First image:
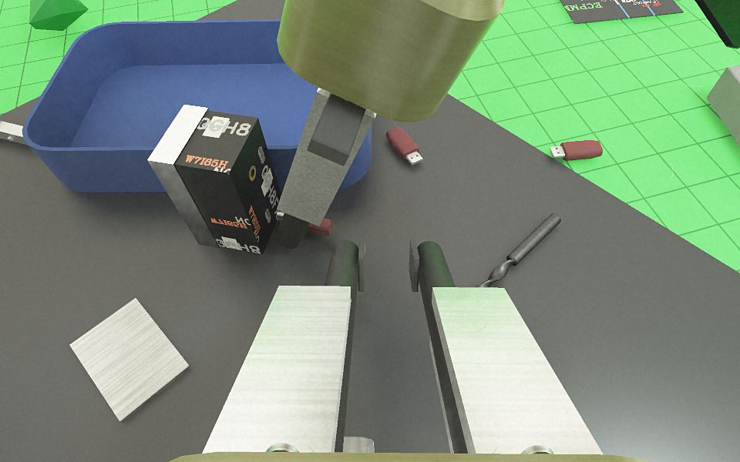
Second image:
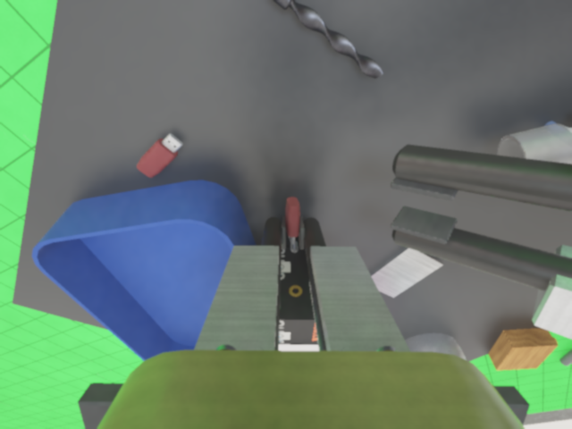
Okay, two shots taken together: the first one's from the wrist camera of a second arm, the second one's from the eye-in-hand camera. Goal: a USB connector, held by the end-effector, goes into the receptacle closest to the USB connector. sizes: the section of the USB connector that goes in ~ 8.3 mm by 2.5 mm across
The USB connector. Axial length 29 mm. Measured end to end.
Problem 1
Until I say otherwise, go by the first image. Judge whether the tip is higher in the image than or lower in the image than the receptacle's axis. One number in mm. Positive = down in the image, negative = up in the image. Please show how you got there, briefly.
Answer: Tip at x=277, y=215, receptacle at x=268, y=216
Gap along the axis ≈ 4.7 mm
Pushed straight in, it lands at x=269, y=214
Its miss has a component of 2.1 px up in the image
Scale that way ≈ 1.9 px/mm
Offset = 2.1 / 1.9 = 1.1 mm
=> -1.1
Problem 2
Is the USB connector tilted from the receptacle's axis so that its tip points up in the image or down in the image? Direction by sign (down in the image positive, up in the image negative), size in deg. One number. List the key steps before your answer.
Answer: Tip at x=277, y=215
20 mm back along its center line: x=314, y=224
If it were straight, that would be at x=314, y=221
The difference has a component of 2.3 px down in the image
At about 1.91 px/mm, that's 2.3 / 1.91 = 1.2 mm
Its rear end leans asin(1.2 / 20) = 3° that way, so its tip points up in the image
=> -3
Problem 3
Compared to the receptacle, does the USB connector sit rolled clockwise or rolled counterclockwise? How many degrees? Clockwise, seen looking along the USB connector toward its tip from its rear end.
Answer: 12 deg counterclockwise
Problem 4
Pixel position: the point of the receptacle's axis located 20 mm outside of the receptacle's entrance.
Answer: x=304, y=222
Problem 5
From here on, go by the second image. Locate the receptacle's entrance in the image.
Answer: x=294, y=246
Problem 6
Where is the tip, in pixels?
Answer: x=291, y=240
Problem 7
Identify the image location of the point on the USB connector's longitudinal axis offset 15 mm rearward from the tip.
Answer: x=292, y=221
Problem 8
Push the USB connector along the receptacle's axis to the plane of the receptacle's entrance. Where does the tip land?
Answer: x=291, y=245
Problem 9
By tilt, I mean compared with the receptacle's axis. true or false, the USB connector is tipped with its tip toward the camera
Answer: true
